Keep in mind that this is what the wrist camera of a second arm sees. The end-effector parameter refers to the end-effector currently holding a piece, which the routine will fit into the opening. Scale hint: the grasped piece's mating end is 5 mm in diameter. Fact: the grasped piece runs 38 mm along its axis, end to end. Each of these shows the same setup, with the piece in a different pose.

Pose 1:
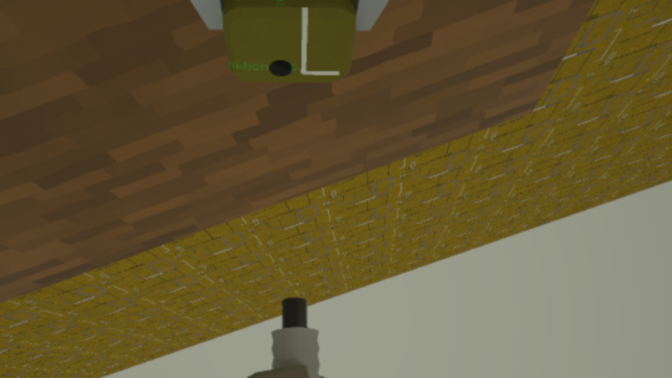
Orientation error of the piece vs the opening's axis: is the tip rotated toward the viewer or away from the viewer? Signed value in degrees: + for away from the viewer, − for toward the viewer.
-3
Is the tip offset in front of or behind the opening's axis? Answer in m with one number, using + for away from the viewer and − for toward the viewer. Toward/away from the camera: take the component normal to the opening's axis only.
-0.006
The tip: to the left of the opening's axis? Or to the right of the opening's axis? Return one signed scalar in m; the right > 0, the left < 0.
0.003
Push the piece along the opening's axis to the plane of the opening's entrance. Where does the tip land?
[292, 49]

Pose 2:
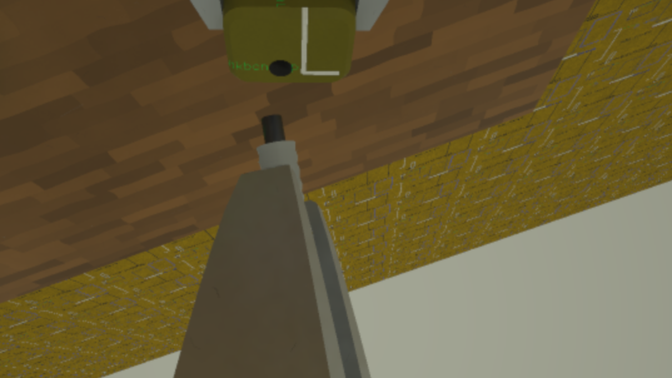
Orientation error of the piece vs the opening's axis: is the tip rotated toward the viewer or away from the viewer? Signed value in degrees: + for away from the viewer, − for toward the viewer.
-23
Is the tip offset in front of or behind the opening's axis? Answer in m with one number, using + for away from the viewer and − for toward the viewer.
0.001
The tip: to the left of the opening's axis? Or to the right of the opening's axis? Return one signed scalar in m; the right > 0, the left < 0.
-0.002
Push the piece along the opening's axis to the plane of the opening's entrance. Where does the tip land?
[271, 72]
